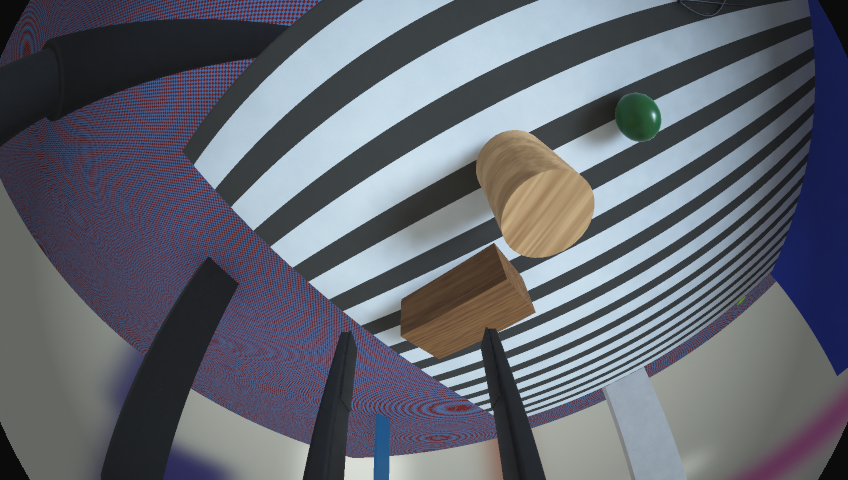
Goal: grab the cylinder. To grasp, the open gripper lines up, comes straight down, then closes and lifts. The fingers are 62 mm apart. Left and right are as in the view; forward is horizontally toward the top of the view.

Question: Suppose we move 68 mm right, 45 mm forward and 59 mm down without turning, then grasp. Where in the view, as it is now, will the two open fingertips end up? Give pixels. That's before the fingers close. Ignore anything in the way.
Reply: (484, 195) and (581, 197)

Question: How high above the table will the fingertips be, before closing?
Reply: 38 mm

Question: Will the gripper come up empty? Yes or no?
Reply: No

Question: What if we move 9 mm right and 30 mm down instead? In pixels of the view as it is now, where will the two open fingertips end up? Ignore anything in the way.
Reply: (377, 295) and (489, 291)

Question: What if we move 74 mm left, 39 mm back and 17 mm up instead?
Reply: (250, 388) and (344, 400)

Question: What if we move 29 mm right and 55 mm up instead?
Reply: (416, 453) and (567, 432)

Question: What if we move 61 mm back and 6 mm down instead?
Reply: (372, 382) and (466, 379)

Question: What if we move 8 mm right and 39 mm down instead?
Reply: (376, 283) and (484, 280)

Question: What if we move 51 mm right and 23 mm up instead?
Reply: (465, 380) and (588, 362)

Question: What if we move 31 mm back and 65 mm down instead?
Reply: (374, 288) and (460, 286)

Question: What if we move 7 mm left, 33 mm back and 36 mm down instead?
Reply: (359, 322) and (454, 320)
